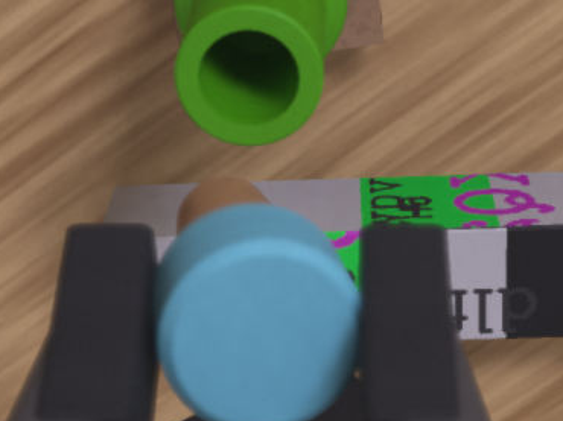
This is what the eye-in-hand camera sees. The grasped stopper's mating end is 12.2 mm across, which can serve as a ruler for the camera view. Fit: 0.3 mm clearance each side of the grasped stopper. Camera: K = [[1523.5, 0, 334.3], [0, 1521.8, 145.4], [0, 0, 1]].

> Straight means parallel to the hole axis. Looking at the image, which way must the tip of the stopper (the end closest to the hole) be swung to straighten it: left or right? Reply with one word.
right

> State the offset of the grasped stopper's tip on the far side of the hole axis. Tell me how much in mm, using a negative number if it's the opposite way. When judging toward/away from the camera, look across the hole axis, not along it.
0

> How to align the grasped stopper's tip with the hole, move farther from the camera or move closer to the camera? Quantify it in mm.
0 mm

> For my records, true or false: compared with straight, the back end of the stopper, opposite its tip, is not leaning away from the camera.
True

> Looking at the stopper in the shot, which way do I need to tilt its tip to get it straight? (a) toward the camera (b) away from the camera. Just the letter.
a

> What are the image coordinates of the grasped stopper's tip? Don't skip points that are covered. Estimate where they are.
(224, 221)

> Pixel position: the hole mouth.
(248, 78)

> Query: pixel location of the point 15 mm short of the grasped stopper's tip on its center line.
(242, 276)

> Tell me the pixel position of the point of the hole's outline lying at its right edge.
(299, 86)

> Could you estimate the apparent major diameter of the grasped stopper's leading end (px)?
95

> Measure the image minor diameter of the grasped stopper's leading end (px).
88

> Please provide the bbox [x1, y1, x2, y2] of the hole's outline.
[197, 29, 299, 125]

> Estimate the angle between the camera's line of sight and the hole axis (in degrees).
19.7

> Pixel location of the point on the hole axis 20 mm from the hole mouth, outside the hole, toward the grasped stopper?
(239, 137)

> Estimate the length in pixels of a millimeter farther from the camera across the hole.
7.5

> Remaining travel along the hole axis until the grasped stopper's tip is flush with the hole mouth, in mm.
43 mm

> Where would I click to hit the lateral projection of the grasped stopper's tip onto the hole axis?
(226, 221)

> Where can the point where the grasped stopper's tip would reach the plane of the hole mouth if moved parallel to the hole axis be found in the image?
(247, 78)
